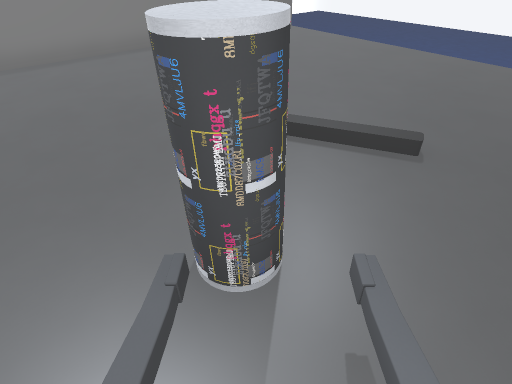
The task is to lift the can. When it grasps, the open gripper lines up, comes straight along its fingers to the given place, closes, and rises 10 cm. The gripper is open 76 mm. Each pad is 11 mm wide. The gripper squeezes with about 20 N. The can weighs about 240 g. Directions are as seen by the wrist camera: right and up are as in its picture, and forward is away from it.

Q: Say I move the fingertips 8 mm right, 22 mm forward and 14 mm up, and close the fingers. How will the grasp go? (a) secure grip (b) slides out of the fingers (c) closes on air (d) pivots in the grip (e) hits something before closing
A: e
